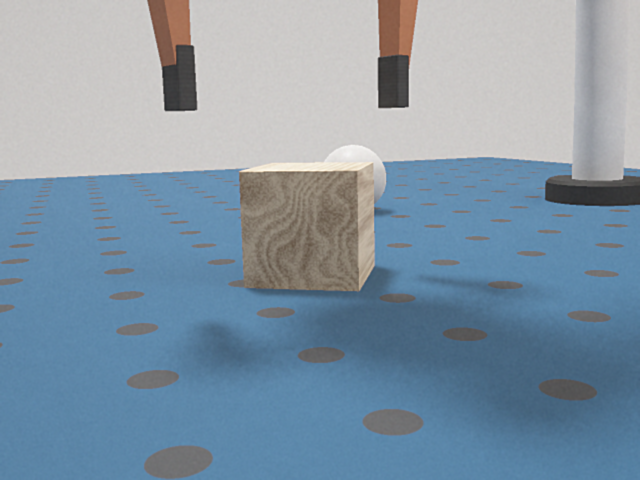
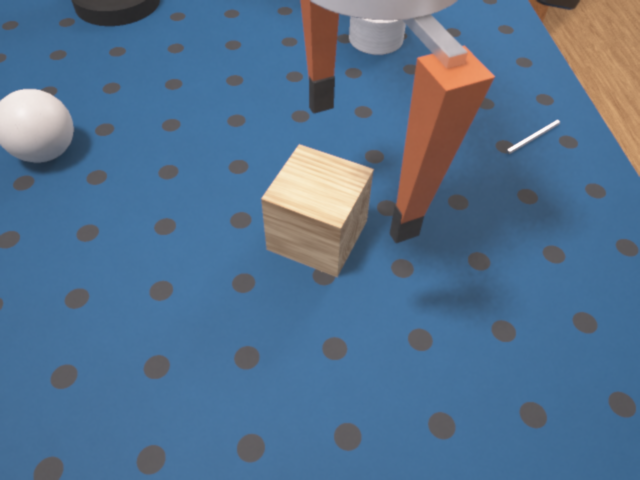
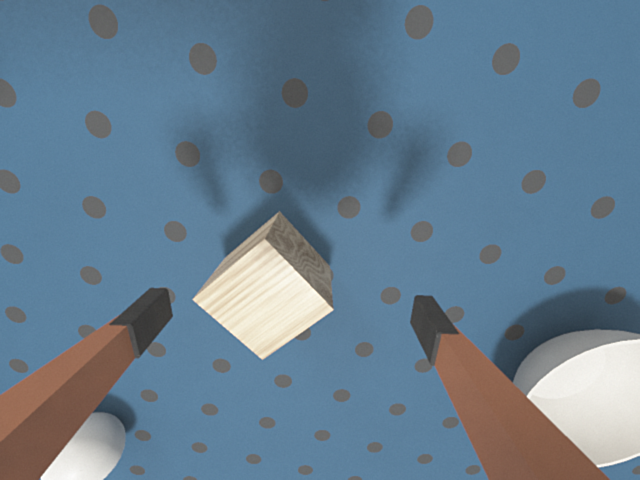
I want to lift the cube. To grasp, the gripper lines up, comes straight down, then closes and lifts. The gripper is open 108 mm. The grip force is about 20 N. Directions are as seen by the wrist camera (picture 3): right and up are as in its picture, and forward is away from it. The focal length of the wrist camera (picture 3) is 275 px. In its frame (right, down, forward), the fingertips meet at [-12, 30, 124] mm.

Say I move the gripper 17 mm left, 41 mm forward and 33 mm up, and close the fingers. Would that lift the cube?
No.
